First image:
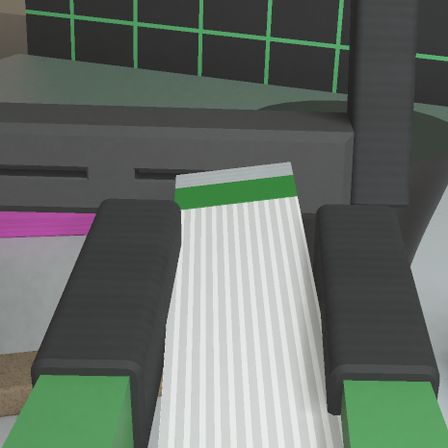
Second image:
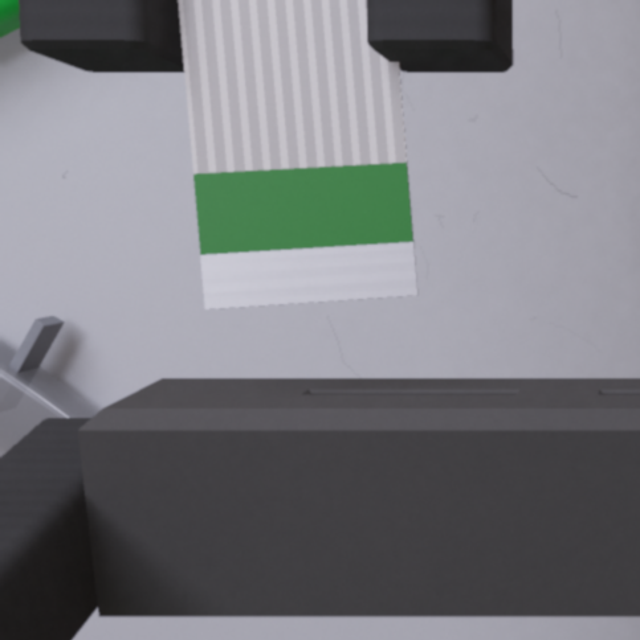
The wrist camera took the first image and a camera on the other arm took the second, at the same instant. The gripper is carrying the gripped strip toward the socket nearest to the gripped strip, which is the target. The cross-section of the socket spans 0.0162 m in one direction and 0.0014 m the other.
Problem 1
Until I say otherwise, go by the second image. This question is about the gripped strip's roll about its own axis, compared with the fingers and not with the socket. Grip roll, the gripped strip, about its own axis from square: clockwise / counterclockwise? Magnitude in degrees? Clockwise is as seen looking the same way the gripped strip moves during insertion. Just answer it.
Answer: Counterclockwise, 7.1°
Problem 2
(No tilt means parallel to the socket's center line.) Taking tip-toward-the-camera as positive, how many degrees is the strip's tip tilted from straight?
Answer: 11.3 degrees
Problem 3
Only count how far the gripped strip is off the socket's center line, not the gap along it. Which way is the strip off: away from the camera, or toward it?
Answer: toward
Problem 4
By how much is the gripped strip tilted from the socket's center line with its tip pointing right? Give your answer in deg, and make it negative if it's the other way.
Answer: 1.3
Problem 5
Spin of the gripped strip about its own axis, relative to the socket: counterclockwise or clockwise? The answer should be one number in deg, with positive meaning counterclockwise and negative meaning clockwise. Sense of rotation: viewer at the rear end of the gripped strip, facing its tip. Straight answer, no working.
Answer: 7.5
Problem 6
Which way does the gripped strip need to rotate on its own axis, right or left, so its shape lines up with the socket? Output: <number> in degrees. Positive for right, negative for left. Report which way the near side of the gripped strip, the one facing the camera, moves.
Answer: -7.5
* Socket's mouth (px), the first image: x=191, y=176
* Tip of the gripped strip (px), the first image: x=233, y=170
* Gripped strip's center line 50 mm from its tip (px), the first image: x=250, y=422
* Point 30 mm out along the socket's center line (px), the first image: x=167, y=247
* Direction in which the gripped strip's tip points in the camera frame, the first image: [-0.10, -0.48, 0.87]
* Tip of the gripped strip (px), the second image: x=313, y=302
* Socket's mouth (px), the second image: x=411, y=391
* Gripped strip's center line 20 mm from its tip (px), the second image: x=290, y=33
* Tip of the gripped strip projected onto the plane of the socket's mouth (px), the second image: x=319, y=400
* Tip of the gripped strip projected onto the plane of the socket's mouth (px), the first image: x=236, y=156
